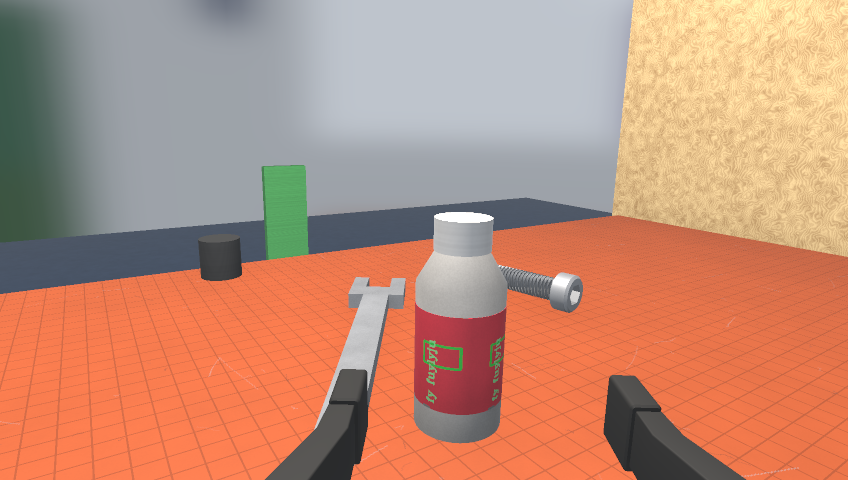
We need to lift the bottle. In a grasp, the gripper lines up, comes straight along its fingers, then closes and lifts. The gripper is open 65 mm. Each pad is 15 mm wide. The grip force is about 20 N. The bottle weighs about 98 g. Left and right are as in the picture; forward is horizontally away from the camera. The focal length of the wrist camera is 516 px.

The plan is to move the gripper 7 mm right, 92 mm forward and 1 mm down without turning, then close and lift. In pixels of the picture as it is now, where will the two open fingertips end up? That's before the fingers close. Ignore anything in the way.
(405, 294) and (550, 297)

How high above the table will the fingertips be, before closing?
74 mm

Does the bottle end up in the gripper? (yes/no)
no

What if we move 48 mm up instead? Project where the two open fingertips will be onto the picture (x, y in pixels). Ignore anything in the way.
(366, 227) and (623, 233)

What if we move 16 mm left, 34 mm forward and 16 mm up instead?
(330, 301) and (526, 305)
